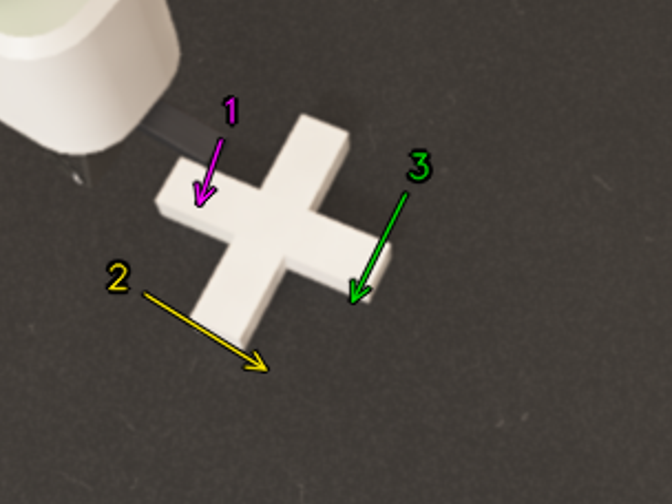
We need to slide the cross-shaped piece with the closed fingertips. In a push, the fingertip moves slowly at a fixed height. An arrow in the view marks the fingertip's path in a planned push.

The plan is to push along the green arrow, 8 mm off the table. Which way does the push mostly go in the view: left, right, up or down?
down

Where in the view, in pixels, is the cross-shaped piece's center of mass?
(273, 229)

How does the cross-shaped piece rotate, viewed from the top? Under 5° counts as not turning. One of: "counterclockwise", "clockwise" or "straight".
clockwise
